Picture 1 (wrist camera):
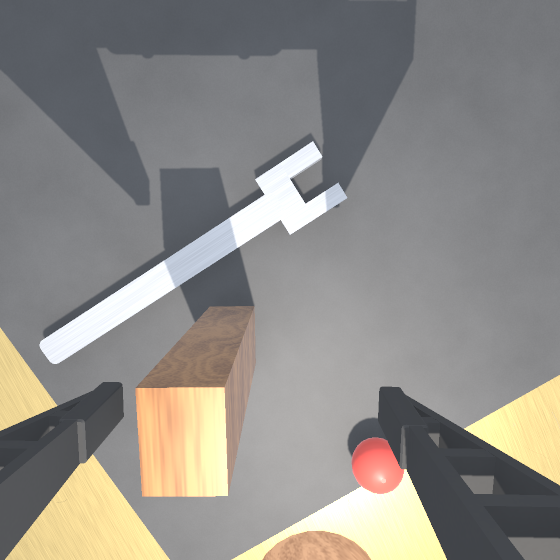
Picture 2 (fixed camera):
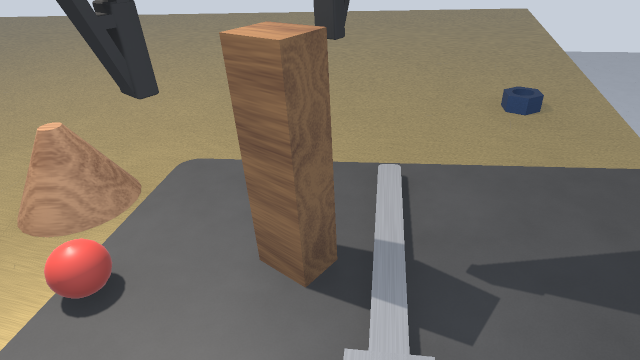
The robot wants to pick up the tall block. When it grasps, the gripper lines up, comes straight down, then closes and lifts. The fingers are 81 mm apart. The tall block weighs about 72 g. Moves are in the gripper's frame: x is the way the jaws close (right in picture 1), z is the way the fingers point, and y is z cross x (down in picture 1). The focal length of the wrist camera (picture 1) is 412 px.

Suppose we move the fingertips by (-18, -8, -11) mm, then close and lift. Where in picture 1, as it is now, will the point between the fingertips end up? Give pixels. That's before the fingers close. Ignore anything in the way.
(184, 391)

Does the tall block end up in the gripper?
No.

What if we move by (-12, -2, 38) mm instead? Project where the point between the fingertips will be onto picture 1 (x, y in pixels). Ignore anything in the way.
(228, 357)
